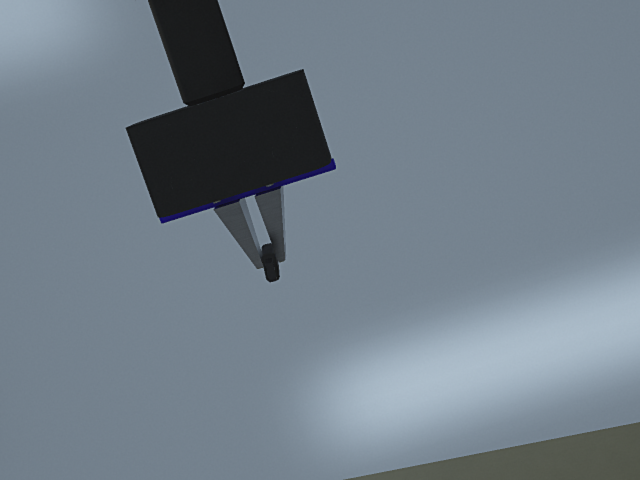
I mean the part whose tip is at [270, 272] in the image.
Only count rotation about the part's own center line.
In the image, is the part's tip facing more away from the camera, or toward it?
Toward
